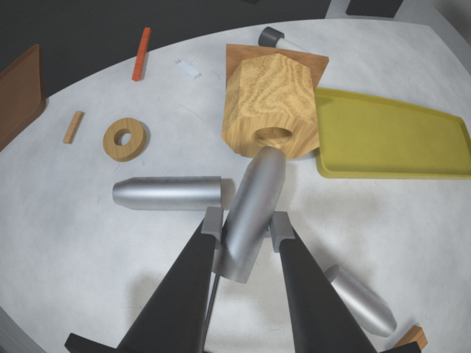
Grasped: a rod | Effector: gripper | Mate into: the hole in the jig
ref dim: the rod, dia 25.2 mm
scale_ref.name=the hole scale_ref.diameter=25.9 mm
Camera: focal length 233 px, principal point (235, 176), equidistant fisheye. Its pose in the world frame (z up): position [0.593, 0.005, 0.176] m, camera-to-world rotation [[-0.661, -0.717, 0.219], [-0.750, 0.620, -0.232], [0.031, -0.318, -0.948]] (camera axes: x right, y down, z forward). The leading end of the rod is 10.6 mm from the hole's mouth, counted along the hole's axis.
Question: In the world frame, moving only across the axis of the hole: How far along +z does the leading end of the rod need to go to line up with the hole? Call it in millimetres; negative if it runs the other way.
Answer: 0.1
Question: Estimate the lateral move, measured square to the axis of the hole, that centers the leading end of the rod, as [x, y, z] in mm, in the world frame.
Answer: [0.2, 0.2, 0.1]
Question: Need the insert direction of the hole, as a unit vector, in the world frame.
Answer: [0.70, -0.71, 0.00]
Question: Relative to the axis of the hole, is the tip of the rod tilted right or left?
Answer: right
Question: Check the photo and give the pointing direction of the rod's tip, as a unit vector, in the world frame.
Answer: [0.45, -0.89, 0.02]
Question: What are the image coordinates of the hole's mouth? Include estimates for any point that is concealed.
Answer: (273, 138)
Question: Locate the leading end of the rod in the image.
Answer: (273, 153)
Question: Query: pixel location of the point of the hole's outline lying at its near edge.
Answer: (273, 128)
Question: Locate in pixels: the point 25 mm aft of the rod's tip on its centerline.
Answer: (260, 187)
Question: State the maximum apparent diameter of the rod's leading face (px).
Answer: 26
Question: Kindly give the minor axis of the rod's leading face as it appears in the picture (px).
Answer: 11
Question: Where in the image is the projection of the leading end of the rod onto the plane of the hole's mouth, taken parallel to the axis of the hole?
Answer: (273, 138)
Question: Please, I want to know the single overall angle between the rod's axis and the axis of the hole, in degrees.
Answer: 18
